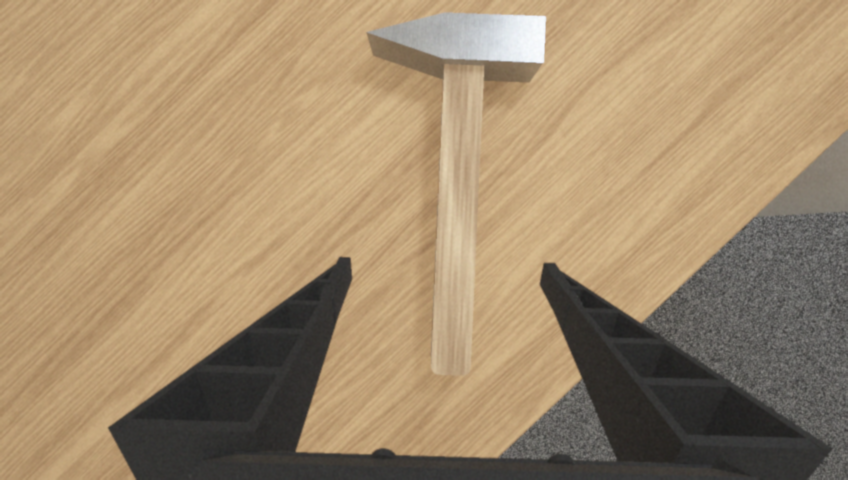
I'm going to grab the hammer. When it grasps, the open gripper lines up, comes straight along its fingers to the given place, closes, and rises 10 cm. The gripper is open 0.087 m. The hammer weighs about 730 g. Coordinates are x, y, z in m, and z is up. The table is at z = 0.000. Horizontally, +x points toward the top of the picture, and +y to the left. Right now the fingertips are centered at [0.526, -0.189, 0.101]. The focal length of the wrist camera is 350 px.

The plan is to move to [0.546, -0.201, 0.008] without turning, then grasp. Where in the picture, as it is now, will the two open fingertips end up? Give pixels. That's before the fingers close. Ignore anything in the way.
[394, 228] and [514, 231]

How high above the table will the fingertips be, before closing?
0.008 m

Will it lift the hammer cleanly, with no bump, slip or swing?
No

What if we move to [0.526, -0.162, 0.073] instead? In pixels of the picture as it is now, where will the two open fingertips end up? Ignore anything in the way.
[312, 262] and [472, 266]

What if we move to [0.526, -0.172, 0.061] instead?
[336, 262] and [487, 266]

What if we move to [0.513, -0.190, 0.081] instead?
[362, 288] and [530, 292]
